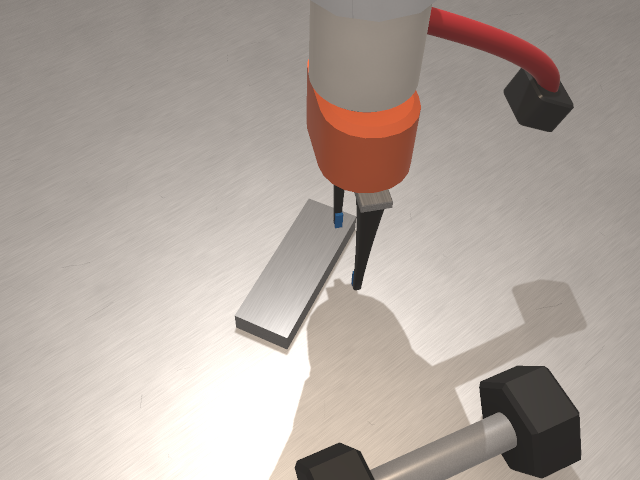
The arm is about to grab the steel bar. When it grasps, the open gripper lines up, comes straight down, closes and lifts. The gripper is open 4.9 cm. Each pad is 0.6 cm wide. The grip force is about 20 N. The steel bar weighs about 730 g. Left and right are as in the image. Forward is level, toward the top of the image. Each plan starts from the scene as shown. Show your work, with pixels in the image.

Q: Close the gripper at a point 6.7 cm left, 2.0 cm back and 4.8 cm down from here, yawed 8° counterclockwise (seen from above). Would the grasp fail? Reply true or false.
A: Open fingertips: [244, 287] and [263, 340]
Their height above the table: 1.2 cm
Way in: clear.
The fingers overlap it by 0.5 cm from their tips.
They meet a corner or a slope.
That's too steep for friction to hold.
Answer: true

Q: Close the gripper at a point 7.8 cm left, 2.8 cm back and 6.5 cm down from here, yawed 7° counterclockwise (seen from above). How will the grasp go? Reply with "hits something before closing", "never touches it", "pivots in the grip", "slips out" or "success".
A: Open fingertips: [231, 307] and [249, 360]
Their height above the table: -0.5 cm
Way in: a finger hits the table at [246, 360].
Answer: hits something before closing
